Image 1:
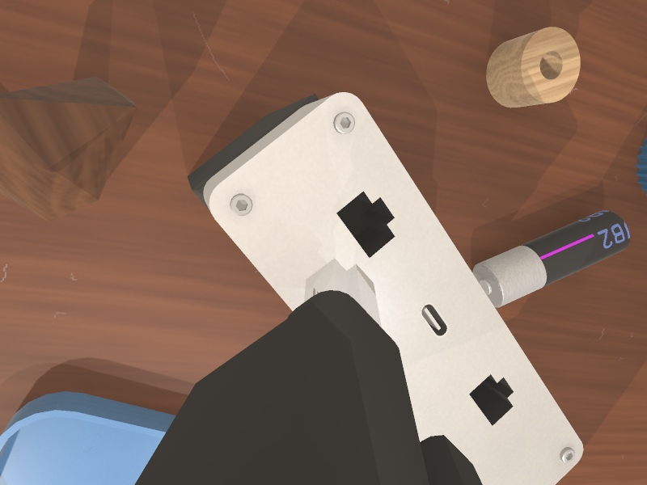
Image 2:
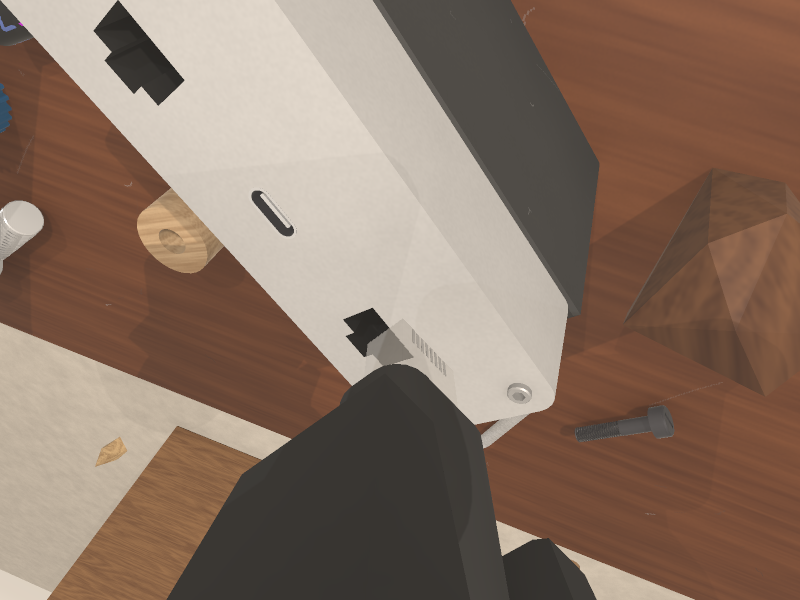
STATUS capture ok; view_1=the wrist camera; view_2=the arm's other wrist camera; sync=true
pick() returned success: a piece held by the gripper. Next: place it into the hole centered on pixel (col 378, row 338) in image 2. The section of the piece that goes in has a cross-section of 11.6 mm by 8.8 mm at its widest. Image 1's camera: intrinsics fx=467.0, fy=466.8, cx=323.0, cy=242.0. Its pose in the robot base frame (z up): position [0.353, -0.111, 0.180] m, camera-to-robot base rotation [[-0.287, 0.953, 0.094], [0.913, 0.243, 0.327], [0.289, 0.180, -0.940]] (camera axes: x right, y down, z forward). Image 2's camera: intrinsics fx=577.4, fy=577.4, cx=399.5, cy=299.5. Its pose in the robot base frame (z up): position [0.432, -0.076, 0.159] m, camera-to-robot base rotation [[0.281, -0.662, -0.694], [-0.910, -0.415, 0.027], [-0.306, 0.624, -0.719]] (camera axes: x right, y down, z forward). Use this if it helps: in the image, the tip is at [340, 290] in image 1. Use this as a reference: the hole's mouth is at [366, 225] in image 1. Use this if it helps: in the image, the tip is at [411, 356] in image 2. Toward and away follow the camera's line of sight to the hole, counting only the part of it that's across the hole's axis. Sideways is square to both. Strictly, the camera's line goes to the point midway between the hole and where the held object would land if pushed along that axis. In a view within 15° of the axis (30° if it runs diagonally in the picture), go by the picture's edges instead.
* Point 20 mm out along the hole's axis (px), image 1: [411, 242]
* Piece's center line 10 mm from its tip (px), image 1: [342, 321]
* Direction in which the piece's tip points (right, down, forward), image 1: [0.01, -0.42, 0.91]
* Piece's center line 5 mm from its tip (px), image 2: [411, 376]
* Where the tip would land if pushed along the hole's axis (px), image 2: [431, 307]
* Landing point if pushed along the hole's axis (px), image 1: [322, 274]
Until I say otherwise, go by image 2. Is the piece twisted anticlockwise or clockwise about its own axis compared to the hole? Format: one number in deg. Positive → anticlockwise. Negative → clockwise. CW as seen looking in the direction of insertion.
5
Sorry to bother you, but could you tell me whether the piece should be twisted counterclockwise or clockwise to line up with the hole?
Clockwise
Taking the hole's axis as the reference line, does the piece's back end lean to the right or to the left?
Right
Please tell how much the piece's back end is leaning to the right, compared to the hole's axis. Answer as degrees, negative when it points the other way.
12
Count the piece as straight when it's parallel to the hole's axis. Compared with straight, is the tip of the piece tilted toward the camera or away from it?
The tip is tilted 19° away from the camera.
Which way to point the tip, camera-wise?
Toward the camera.
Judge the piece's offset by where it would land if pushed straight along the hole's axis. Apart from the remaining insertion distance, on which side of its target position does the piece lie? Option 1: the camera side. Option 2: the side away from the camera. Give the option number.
1
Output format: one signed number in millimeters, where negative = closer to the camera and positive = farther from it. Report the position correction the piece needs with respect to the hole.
12.2
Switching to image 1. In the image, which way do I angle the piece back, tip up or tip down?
Tip down
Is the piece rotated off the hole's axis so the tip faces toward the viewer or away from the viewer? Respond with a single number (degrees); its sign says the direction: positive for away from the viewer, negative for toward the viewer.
7
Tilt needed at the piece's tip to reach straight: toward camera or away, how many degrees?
Toward, 7°
